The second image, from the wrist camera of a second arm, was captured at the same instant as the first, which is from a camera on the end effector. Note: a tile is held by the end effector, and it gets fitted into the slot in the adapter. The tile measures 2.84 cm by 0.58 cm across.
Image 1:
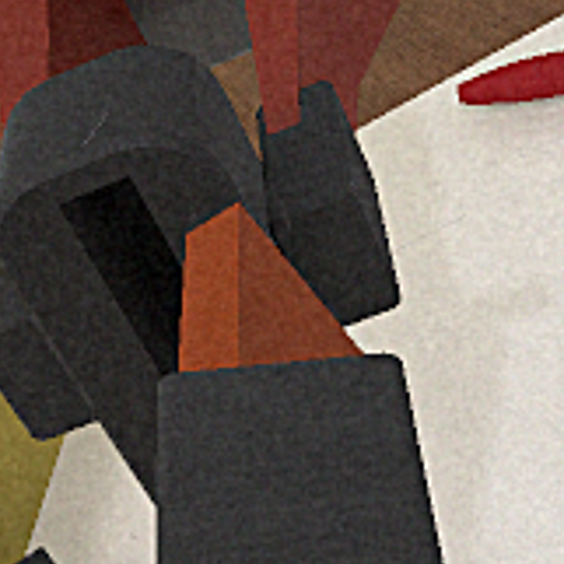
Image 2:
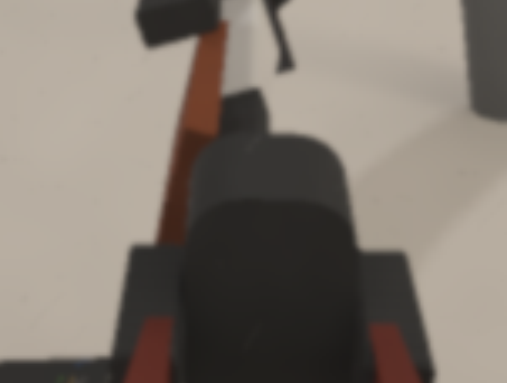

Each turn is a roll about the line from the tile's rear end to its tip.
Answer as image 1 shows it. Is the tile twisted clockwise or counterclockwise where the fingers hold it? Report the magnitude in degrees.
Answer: 31° counterclockwise
